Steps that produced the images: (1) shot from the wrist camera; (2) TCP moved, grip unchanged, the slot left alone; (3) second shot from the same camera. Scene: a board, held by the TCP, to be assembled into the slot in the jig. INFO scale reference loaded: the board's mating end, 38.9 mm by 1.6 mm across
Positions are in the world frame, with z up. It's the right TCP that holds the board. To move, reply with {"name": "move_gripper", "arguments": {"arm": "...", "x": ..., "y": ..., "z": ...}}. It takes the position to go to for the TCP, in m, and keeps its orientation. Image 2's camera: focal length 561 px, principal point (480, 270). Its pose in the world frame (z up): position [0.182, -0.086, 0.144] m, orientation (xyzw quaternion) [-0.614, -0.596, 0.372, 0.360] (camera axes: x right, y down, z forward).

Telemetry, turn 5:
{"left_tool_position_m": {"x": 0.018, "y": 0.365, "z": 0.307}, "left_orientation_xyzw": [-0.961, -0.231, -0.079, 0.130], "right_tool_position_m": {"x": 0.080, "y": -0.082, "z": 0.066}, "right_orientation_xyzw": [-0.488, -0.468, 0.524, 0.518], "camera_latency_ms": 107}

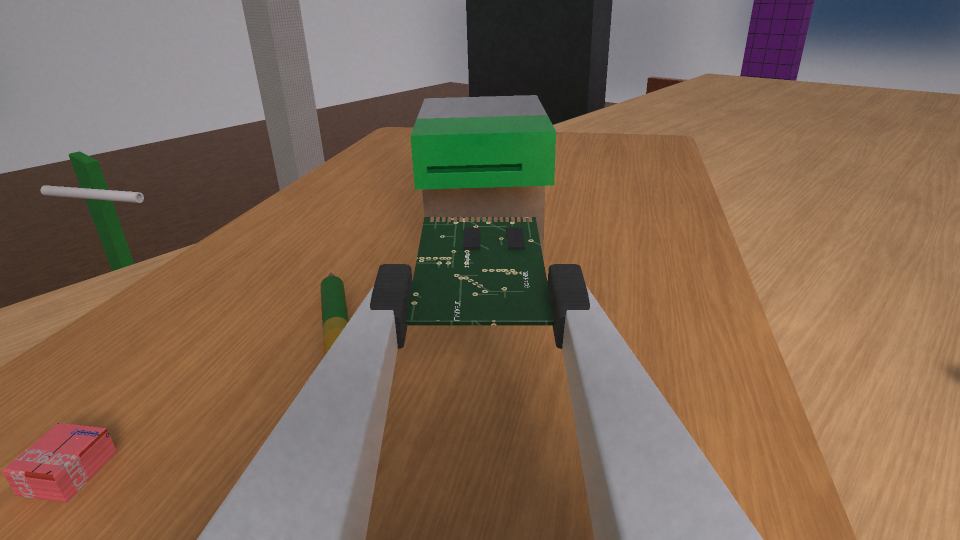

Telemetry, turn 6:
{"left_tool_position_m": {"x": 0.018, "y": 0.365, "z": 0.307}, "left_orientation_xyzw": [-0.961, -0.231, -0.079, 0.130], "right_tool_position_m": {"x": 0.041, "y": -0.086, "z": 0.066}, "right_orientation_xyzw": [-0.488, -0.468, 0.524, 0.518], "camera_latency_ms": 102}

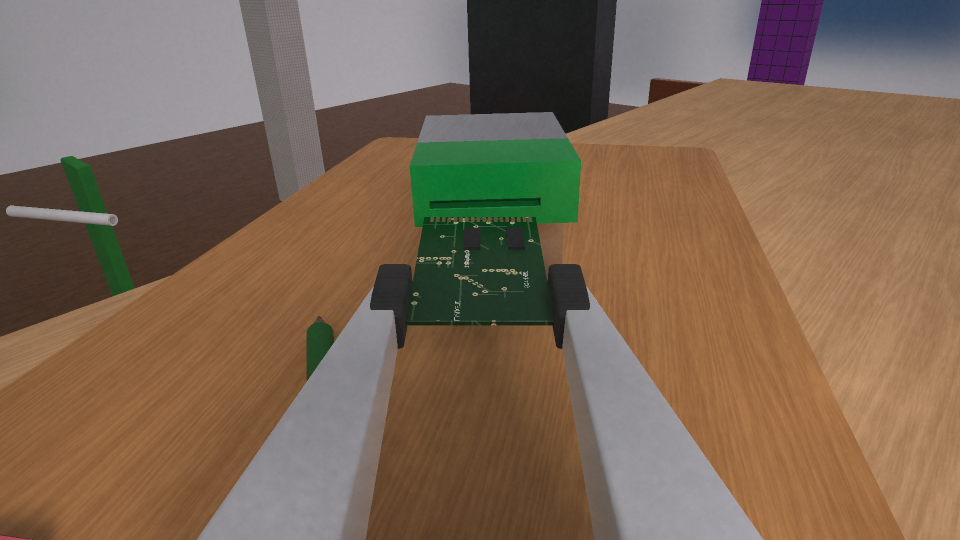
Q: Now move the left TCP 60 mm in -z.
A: {"name": "move_gripper", "arguments": {"arm": "left", "x": 0.018, "y": 0.365, "z": 0.247}}
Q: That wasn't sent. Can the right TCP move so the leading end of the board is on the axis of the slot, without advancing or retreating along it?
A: {"name": "move_gripper", "arguments": {"arm": "right", "x": 0.041, "y": -0.084, "z": 0.068}}
